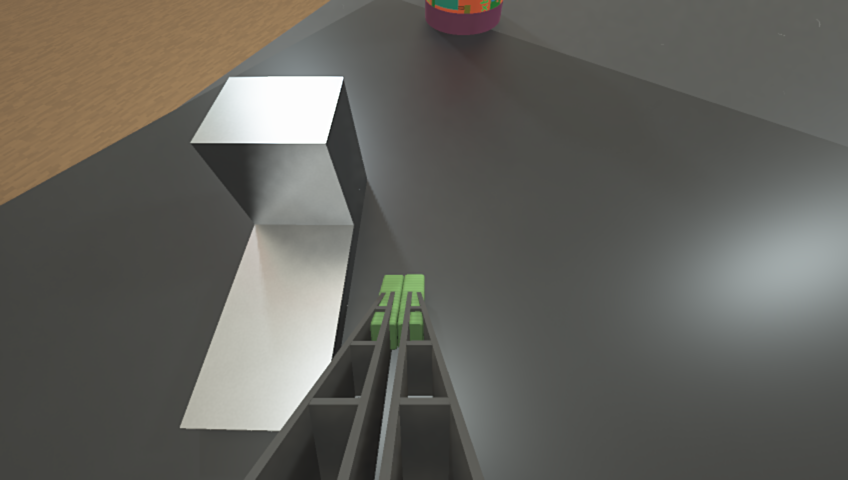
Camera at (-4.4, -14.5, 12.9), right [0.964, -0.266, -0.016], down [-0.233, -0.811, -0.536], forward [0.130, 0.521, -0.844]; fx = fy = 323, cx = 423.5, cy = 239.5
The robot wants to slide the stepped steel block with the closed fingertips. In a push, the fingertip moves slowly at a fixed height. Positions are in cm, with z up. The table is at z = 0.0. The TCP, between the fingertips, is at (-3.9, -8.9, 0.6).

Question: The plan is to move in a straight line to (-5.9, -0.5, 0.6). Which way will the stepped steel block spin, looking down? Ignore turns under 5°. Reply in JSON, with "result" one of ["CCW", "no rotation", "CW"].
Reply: {"result": "CCW"}

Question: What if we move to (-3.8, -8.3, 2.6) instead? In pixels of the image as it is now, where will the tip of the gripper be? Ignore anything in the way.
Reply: (399, 250)

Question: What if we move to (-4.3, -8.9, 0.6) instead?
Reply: (394, 288)
